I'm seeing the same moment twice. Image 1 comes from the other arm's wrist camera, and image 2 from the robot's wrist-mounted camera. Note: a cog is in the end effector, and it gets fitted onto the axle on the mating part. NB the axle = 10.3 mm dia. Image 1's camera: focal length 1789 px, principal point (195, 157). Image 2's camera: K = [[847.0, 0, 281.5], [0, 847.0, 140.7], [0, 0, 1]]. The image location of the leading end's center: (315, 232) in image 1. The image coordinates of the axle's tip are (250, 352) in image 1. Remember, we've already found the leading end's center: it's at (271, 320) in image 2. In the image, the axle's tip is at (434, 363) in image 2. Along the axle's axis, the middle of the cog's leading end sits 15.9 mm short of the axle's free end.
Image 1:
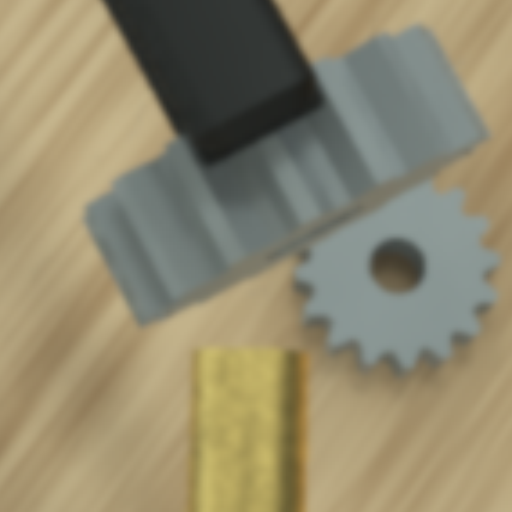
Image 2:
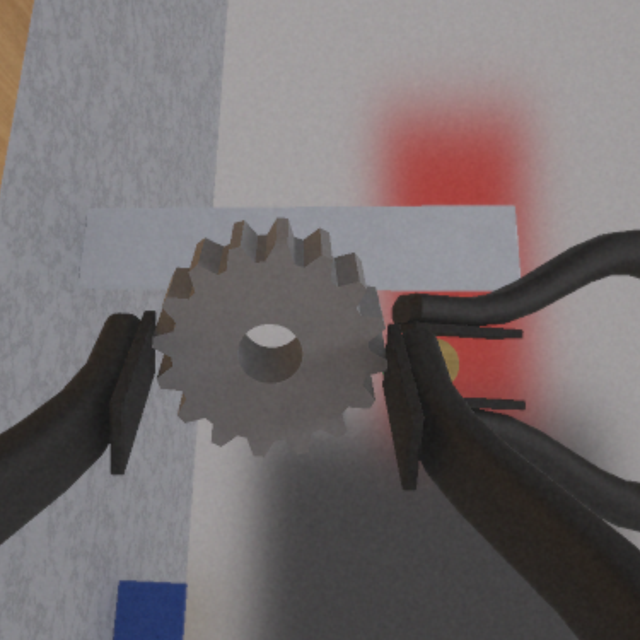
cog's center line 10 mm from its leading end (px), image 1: (270, 151)
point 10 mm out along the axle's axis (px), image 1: (253, 239)
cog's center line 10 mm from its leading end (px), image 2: (270, 344)
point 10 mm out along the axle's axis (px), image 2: (440, 362)
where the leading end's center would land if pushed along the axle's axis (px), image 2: (276, 324)
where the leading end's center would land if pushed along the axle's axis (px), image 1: (312, 382)

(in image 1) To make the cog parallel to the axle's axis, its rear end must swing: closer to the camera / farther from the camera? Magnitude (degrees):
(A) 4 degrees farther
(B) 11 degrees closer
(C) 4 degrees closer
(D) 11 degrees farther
A

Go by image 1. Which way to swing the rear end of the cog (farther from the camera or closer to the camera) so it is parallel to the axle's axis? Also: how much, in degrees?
4 degrees farther

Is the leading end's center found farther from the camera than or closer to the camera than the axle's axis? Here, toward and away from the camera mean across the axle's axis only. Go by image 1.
farther

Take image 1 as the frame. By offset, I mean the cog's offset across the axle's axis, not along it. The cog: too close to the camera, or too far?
Too far

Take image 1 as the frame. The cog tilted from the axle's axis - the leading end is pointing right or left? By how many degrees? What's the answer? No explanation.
30 degrees right
